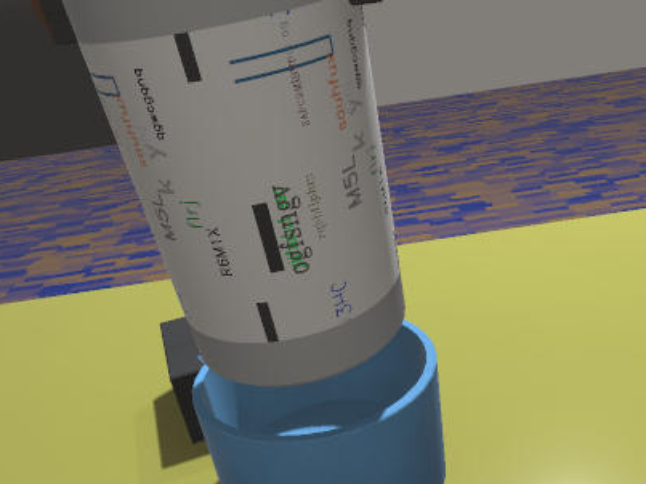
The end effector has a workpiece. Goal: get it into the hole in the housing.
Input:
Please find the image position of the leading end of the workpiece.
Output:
(303, 327)
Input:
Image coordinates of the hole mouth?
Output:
(314, 365)
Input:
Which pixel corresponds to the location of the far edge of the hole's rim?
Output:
(303, 316)
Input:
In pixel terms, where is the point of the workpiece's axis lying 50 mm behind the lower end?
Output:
(254, 140)
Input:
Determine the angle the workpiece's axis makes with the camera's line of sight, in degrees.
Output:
60°
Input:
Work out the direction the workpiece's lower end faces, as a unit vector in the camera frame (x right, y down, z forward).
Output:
[0.15, 0.79, 0.60]
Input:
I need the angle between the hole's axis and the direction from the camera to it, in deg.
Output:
60°
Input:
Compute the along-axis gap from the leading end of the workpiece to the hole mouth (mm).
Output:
14 mm
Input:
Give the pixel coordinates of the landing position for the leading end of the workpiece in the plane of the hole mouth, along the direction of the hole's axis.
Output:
(312, 369)
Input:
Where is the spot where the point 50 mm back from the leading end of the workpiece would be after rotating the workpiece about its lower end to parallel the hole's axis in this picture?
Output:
(263, 135)
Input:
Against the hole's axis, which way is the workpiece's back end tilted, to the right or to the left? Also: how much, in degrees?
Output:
left, 2°
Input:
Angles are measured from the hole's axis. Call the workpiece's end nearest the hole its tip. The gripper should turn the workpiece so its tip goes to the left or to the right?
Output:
So the tip goes to the left.
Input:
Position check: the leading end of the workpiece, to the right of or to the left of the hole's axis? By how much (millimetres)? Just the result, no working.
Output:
left, 1 mm
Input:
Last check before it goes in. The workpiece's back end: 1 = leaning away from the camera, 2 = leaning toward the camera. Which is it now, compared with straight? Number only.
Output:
2
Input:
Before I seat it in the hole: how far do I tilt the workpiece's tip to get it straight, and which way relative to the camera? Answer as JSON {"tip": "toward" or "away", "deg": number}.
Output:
{"tip": "toward", "deg": 4}
